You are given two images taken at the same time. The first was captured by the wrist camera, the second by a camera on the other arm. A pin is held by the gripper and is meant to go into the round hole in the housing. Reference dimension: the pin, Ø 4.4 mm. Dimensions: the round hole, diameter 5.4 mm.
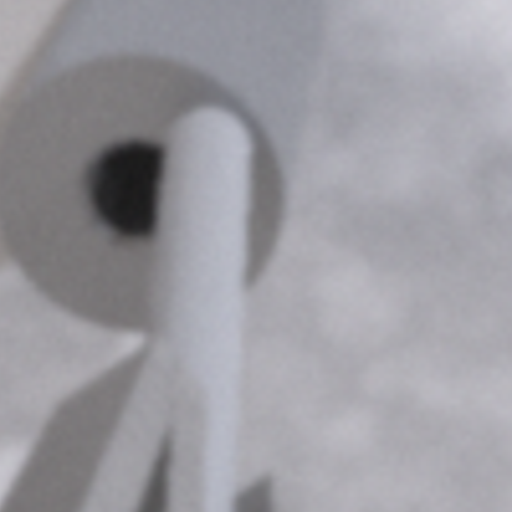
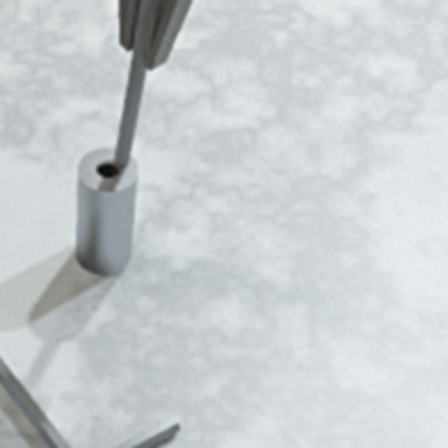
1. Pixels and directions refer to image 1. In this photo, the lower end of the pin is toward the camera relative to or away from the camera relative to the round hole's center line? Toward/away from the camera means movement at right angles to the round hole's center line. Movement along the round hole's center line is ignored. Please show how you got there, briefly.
Image 1: tip at [208, 144], round hole at [137, 195]
Image 2: tip at [121, 158], round hole at [108, 169]
Let g be the gap along the axis, d the offset away from image 1's camera, and s the offset to the right in image 1
s ≈ 2.7 mm
In image 1 it looks -3.8 mm out along the axis: 0.39 g + 0.92 d - 0.02 s = -3.8
In image 2 it looks 2.7 mm out along the axis: 0.73 g - 0.67 d - 0.13 s = 2.7
Solving: g = 0.3 mm, d = -4.2 mm
Final answer: Toward
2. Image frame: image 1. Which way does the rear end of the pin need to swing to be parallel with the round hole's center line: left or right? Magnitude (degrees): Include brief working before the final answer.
Tip at [208, 144]
20 mm back along its center line: [193, 324]
If it were straight, that would be at [158, 301]
The difference has a component of 40.8 px right
At about 21.84 px/mm, that's 40.8 / 21.84 = 1.9 mm
Its rear end leans asin(1.9 / 20) = 5° that way, so its tip points left
Final answer: Left, 5°
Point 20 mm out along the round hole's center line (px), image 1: [77, 357]
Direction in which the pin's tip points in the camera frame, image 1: [0.03, -0.24, 0.97]
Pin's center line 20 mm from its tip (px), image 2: [133, 97]
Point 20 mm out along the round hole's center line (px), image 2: [111, 105]
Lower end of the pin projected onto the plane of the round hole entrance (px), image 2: [121, 159]
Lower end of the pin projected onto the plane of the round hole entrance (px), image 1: [209, 142]
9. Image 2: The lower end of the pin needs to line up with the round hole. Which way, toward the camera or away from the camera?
Toward
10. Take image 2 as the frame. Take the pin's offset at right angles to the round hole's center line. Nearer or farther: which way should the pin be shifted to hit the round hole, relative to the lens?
Nearer
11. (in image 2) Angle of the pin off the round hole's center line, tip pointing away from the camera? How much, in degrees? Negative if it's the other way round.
3
